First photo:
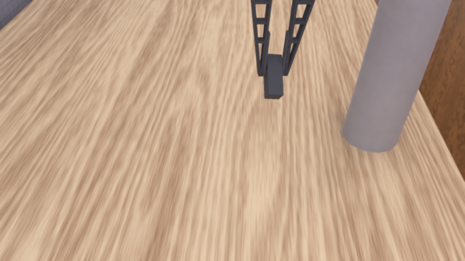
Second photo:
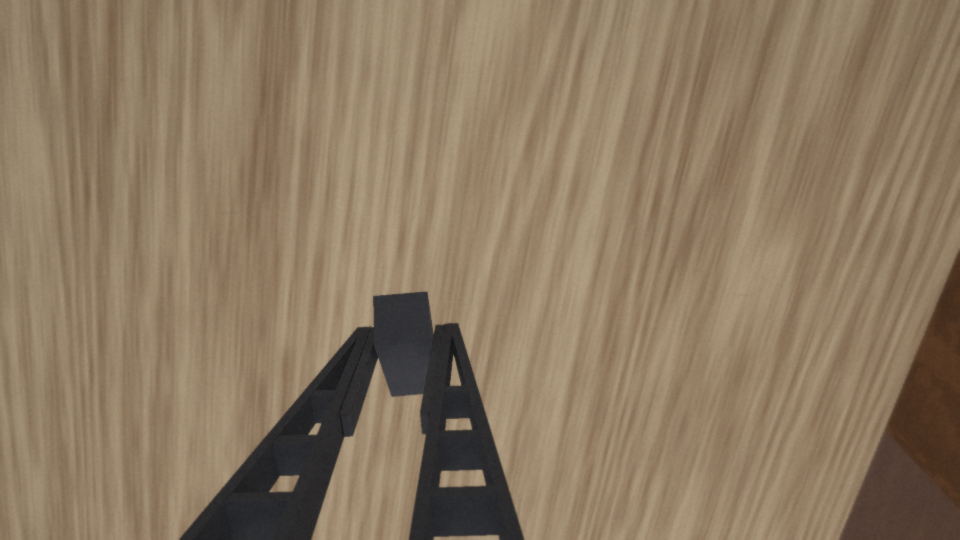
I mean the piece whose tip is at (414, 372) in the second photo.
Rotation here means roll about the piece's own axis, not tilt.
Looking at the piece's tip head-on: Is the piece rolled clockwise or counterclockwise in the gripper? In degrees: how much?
clockwise, 4°

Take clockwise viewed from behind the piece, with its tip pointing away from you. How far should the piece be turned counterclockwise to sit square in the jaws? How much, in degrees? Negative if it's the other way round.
-4

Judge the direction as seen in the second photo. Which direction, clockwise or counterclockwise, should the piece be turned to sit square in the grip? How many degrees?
clockwise, 4°

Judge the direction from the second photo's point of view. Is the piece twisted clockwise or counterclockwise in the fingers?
counterclockwise
